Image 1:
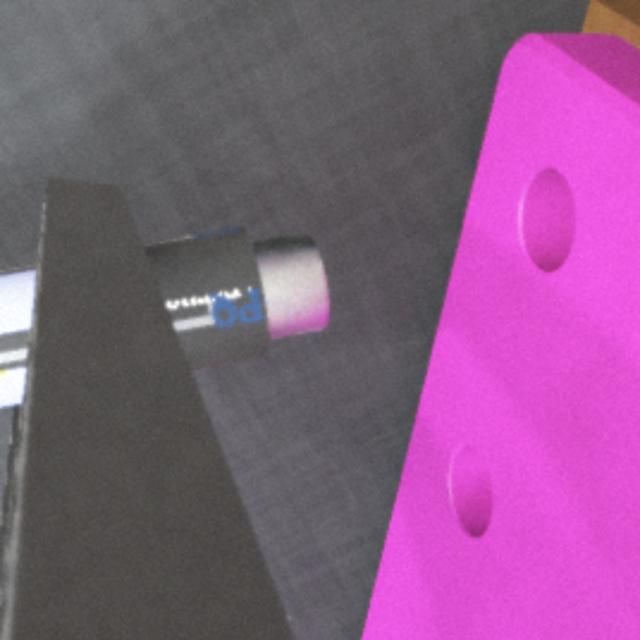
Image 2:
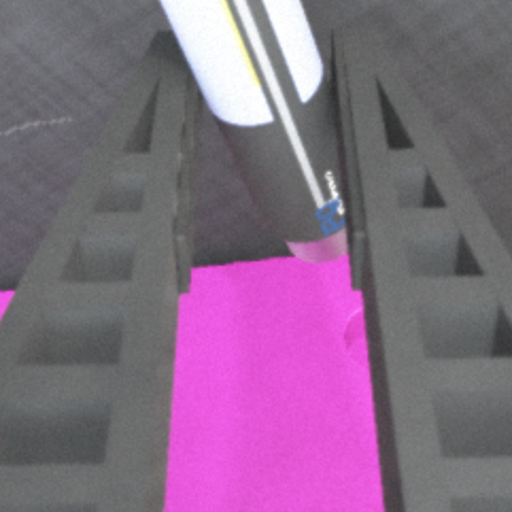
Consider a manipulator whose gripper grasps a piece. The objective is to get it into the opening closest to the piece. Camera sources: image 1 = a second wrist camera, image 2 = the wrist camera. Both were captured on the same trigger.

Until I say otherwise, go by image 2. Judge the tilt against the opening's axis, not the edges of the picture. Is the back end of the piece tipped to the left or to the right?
left
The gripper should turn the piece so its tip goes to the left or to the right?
So the tip goes to the left.
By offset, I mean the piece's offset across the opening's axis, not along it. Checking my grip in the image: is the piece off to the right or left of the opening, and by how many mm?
Left, 7.5 mm
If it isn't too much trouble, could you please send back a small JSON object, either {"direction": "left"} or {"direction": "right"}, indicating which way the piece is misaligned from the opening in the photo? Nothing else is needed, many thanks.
{"direction": "left"}
